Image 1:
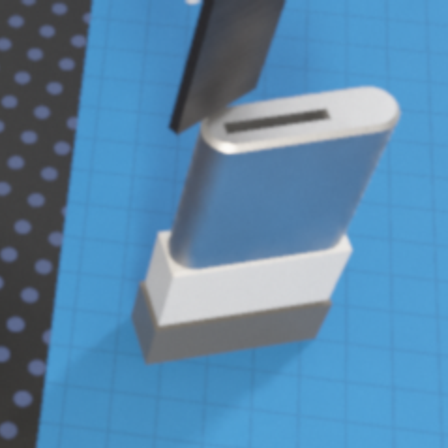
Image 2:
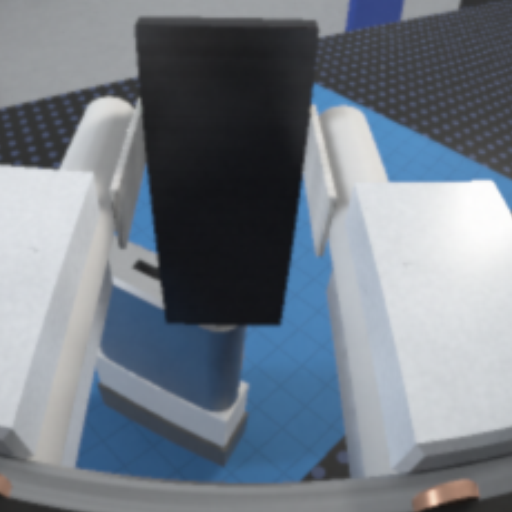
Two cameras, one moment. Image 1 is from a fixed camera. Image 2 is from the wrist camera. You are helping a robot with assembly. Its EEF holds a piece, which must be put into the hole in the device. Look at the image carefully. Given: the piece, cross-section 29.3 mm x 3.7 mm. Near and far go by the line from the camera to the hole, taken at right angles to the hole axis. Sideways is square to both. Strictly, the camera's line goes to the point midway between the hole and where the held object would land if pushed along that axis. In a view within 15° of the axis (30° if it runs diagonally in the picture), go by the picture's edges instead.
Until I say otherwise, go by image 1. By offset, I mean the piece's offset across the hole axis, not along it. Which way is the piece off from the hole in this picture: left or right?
left
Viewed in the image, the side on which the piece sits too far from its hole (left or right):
Left
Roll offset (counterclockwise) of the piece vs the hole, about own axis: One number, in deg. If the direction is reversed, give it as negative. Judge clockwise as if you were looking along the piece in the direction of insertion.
26.1
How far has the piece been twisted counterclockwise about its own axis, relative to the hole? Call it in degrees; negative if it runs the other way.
26.1
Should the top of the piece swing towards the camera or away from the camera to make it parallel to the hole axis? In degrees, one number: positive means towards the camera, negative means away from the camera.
0.8
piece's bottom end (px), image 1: (212, 108)
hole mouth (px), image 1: (277, 121)
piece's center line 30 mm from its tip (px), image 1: (237, 25)
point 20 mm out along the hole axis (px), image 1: (295, 68)
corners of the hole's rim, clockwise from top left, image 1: (222, 123), (326, 108), (331, 119), (226, 134)
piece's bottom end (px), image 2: (223, 320)
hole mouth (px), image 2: (178, 283)
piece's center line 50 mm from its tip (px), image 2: (225, 171)
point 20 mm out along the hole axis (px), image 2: (176, 235)
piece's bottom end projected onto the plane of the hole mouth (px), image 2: (223, 324)
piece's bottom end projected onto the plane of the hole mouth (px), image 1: (210, 113)
